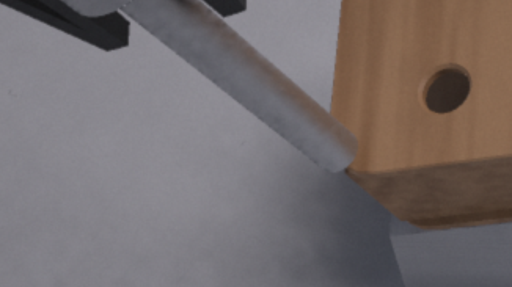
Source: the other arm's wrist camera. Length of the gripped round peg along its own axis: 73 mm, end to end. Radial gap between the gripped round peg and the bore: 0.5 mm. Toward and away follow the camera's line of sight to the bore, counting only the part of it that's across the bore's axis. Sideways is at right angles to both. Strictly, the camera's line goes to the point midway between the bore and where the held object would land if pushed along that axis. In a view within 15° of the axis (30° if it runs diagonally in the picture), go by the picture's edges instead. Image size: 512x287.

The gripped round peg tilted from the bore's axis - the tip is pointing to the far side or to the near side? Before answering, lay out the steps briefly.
Tip at (340, 153)
50 mm back along its center line: (172, 13)
If it were straight, that would be at (189, 22)
The difference has a component of 18.9 px to the far side
At about 4.49 px/mm, that's 18.9 / 4.49 = 4.2 mm
Its tail end leans asin(4.2 / 50) = 5° that way, so its tip points to the near side
Answer: Near side
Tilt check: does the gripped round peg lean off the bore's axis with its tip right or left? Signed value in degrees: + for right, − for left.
1
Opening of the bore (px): (444, 88)
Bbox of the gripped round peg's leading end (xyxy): [323, 136, 356, 170]
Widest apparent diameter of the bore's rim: 51 px
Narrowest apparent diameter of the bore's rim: 41 px
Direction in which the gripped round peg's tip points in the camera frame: [0.38, 0.42, 0.83]
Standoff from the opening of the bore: 1.6 mm
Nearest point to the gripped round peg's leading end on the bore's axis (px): (441, 85)
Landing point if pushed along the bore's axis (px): (344, 156)
